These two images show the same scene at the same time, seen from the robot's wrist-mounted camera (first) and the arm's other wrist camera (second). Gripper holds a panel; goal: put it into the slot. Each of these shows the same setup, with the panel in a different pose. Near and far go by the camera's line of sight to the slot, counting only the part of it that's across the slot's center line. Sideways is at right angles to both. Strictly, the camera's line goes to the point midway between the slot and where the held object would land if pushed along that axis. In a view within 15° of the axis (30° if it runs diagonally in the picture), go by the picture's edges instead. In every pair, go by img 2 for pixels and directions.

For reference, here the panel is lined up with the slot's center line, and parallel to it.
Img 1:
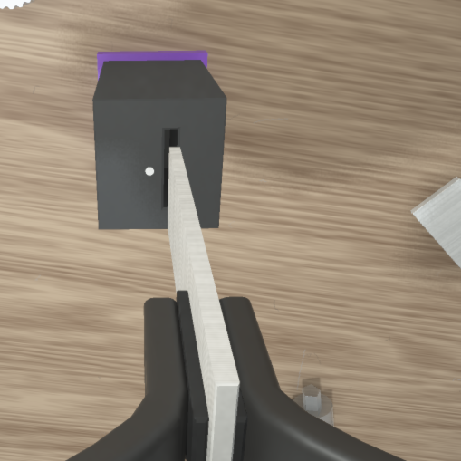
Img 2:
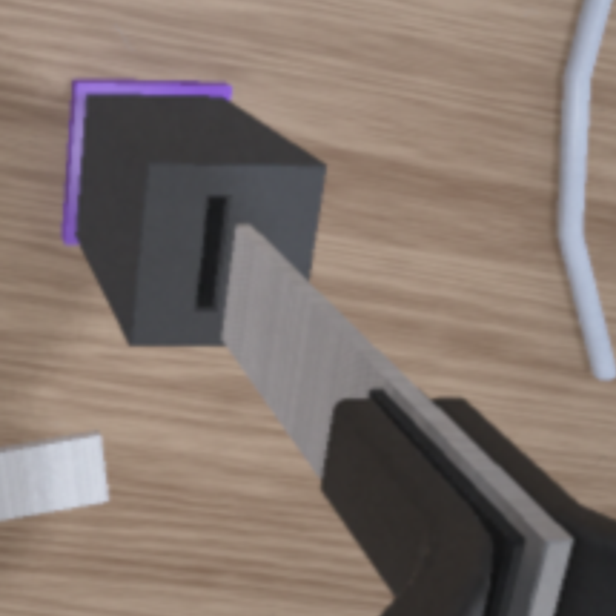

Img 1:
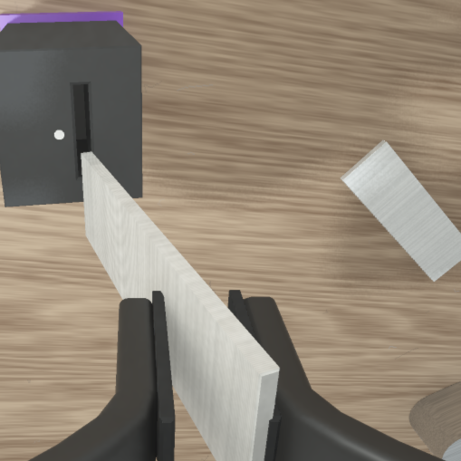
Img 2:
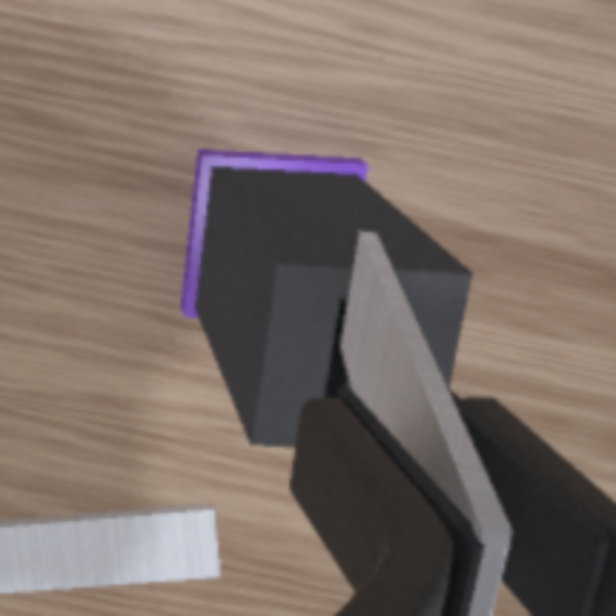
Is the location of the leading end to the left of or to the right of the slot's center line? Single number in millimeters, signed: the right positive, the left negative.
8.2
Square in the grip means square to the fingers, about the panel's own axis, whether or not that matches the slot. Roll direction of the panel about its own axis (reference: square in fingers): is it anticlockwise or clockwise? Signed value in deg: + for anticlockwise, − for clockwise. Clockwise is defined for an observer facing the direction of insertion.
0
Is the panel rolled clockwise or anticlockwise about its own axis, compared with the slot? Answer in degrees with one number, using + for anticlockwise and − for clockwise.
0
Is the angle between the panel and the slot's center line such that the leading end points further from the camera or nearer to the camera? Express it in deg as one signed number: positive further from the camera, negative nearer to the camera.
8
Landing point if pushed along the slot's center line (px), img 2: (352, 283)
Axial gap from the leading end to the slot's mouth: 2.3 mm

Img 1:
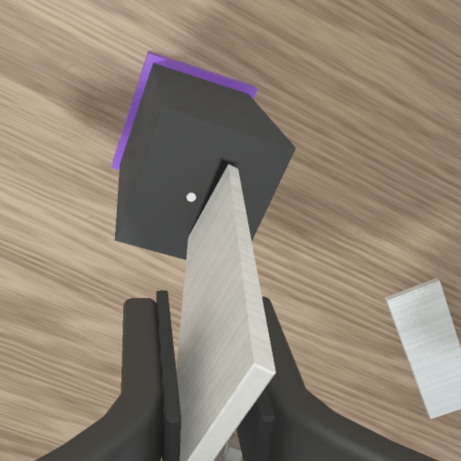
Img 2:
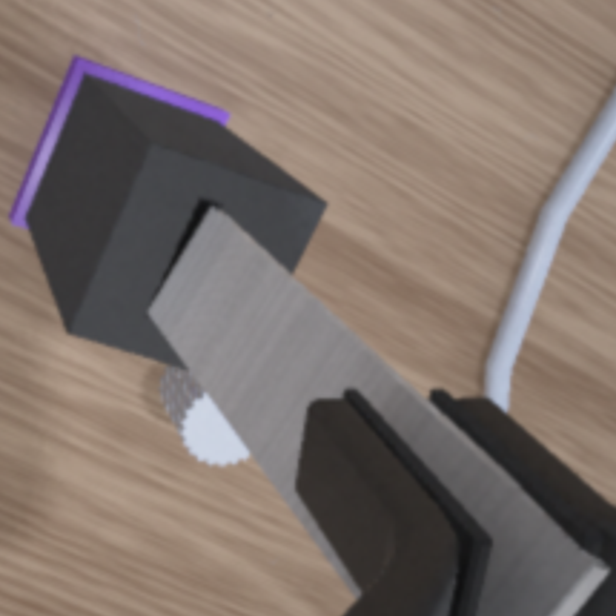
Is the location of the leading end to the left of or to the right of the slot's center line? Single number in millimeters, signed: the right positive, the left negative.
0.0
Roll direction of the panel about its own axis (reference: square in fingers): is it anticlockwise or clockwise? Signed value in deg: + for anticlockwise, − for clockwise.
-25
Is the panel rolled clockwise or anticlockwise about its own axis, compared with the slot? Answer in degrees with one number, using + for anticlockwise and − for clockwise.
-6
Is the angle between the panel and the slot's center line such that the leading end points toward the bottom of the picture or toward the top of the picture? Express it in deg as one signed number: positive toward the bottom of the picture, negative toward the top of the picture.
-5
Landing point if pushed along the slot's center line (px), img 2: (183, 260)
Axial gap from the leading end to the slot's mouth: 0.5 mm

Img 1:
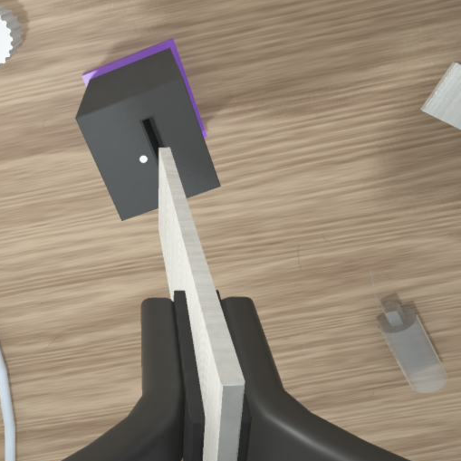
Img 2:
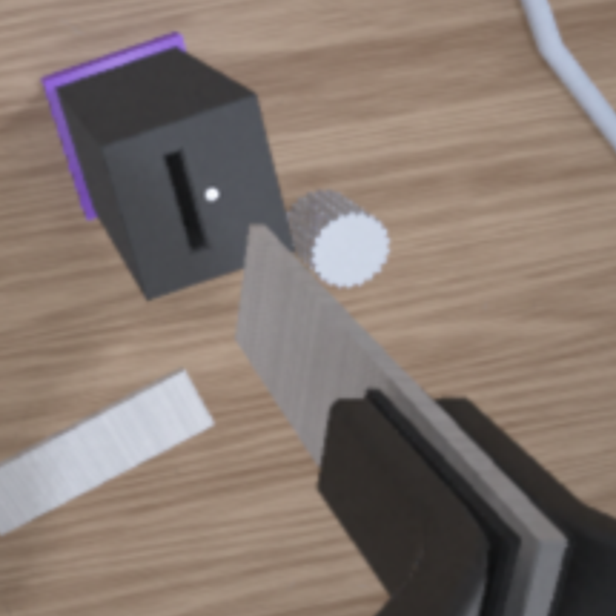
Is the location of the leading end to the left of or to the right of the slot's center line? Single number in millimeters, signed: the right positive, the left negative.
0.6
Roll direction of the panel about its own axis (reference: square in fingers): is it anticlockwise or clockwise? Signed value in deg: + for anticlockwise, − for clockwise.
0
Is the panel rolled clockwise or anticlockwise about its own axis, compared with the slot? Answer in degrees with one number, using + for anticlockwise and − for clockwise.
-21
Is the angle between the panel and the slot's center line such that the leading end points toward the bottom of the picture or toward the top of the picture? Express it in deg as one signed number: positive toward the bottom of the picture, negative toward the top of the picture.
0
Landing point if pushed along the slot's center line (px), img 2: (188, 213)
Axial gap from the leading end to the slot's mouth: 29.5 mm
